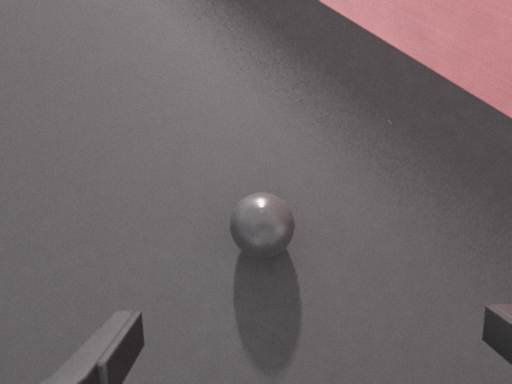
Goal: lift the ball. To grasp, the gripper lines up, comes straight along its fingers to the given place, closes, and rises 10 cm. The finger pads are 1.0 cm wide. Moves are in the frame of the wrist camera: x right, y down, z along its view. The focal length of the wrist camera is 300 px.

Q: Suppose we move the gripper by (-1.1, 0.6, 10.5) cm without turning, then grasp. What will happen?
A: It slips out as the fingers close.
